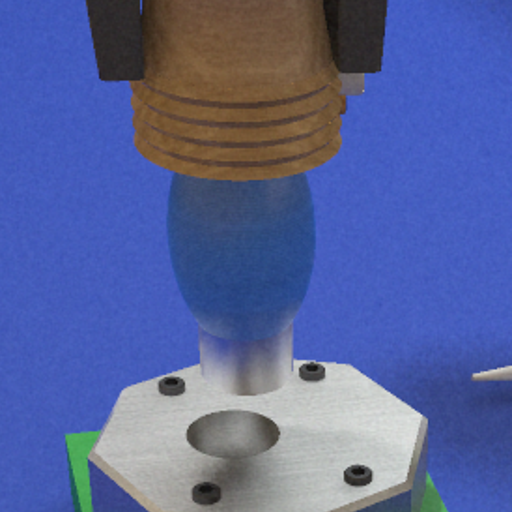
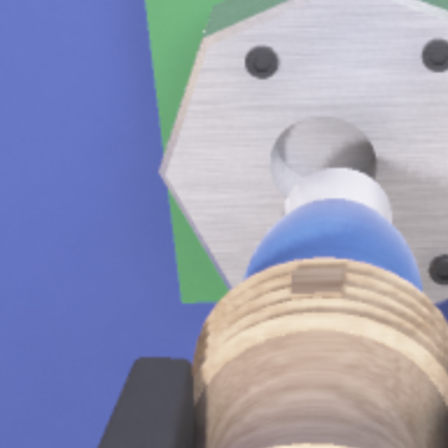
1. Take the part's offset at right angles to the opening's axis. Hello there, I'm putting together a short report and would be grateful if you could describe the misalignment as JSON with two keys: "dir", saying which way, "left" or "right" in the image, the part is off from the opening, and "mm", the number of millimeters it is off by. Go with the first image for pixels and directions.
{"dir": "right", "mm": 2.7}
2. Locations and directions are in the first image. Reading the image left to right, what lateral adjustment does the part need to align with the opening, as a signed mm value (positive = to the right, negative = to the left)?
-2.7 mm
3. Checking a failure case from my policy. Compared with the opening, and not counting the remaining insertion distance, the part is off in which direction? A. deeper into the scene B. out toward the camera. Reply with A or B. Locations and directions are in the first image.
B
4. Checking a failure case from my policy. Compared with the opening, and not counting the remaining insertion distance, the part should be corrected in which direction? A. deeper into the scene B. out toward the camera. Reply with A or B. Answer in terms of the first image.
A
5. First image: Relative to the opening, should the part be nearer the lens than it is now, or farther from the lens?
Farther
